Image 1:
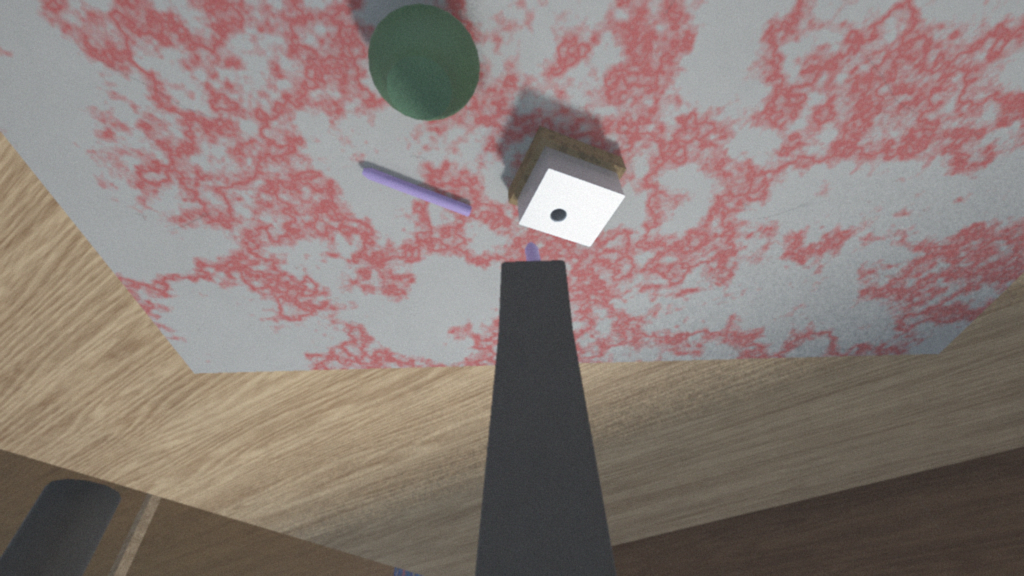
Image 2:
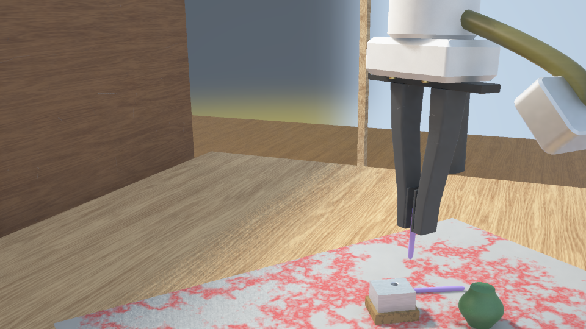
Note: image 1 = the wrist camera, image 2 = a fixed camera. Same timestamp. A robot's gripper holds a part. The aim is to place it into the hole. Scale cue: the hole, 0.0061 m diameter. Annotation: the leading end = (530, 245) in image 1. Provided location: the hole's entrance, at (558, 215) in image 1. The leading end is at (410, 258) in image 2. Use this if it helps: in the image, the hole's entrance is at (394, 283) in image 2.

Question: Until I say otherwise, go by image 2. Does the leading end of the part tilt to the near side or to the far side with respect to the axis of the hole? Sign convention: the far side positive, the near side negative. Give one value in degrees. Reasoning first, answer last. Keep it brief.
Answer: If it were straight, the part would be seen about 66° from end-on
It's seen about 59° from end-on
Its tail end leans 66 - 59 = 7° to the near side, so its leading end points to the far side
Final answer: 7
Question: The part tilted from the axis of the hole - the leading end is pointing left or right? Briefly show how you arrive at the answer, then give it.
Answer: Leading end at (410, 258)
20 mm back along its center line: (412, 237)
If it were straight, that would be at (411, 236)
The difference has a component of 1.2 px right
At about 1.23 px/mm, that's 1.2 / 1.23 = 1.0 mm
Its tail end leans asin(1.0 / 20) = 3° that way, so its leading end points left
Final answer: Left
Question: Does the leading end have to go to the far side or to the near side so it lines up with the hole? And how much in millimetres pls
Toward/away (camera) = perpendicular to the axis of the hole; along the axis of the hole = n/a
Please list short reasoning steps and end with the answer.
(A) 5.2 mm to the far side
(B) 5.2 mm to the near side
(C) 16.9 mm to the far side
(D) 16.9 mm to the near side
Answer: Image 2: leading end at (410, 258), hole at (394, 283)
Image 1: leading end at (530, 245), hole at (558, 215)
Let g be the gap along the axis, d the offset away from image 2's camera, and s the offset to the right in image 2
s ≈ 11.9 mm
In image 2 it looks 22.1 mm out along the axis: 0.89 g + 0.45 d - 0.01 s = 22.1
In image 1 it looks -11.2 mm across the axis (right is positive): -0.81 d - 0.59 s = -11.2
Solving: g = 22.4 mm, d = 5.2 mm
Final answer: B
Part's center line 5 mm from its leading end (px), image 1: (532, 253)
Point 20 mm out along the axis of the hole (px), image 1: (564, 249)
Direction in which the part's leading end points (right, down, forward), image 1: [-0.08, -0.62, 0.78]
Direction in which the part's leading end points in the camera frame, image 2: [-0.01, 0.92, 0.38]
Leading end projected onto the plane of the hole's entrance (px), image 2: (409, 282)
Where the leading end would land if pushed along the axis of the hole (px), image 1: (527, 207)
